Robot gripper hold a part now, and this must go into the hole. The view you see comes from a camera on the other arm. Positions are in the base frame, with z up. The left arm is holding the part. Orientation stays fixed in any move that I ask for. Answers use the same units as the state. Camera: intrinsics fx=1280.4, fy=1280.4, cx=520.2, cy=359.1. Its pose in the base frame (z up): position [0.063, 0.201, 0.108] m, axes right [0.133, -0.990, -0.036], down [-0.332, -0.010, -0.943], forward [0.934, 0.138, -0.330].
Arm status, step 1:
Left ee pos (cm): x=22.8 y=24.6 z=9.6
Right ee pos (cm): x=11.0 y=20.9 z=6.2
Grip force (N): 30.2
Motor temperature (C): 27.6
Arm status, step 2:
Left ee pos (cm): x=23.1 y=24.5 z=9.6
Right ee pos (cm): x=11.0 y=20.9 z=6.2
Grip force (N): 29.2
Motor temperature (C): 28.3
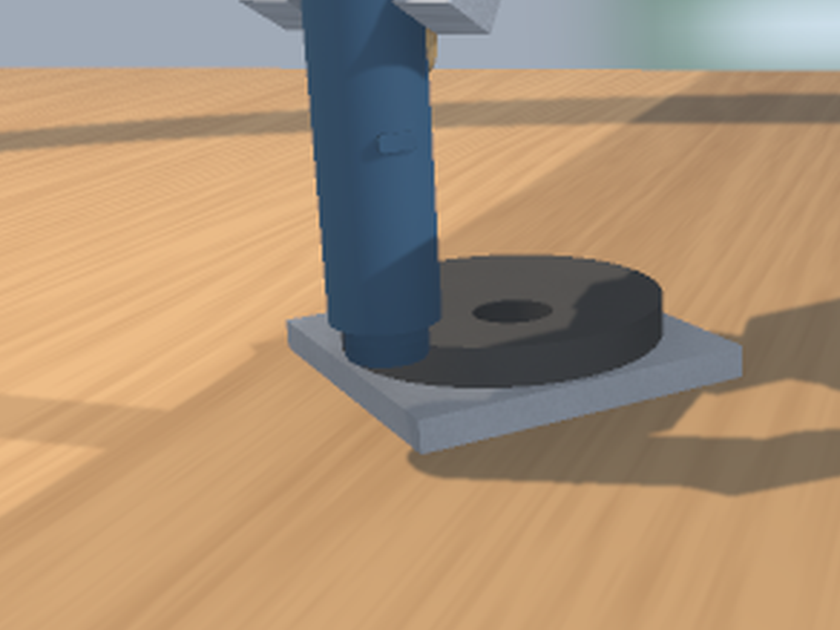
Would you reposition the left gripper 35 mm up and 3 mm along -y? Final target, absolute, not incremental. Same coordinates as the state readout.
x=23.1 y=24.2 z=13.1
